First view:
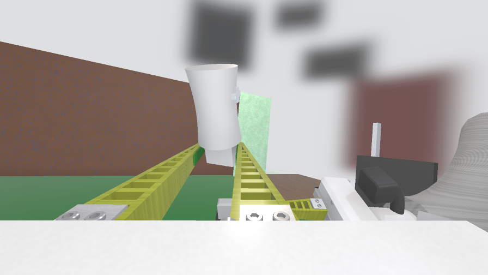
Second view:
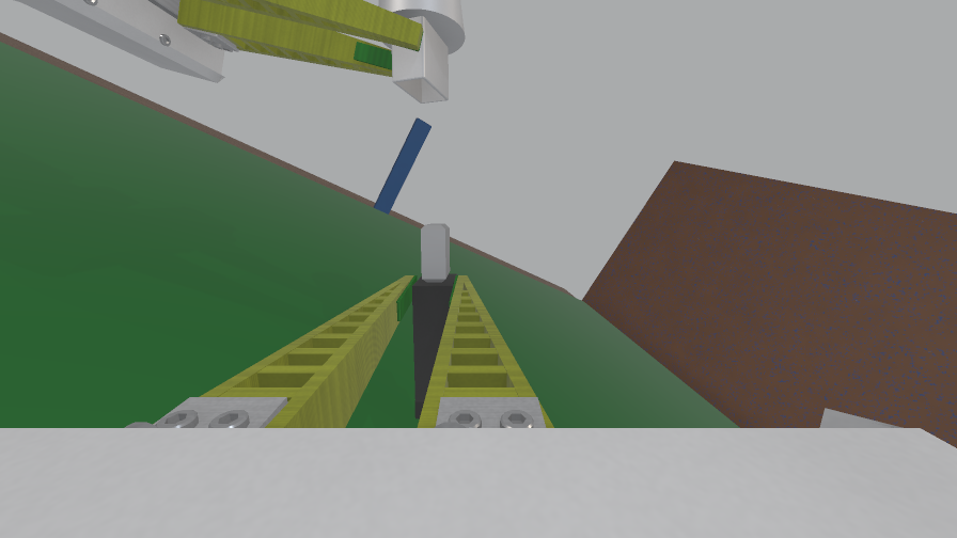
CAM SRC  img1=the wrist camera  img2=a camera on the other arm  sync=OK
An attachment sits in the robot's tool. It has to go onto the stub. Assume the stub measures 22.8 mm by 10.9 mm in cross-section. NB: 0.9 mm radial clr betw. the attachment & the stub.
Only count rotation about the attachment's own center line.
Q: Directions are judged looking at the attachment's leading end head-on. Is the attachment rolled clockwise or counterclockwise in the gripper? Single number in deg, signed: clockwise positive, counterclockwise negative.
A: -18
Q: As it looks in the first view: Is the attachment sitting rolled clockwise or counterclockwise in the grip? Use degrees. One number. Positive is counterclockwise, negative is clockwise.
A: -18
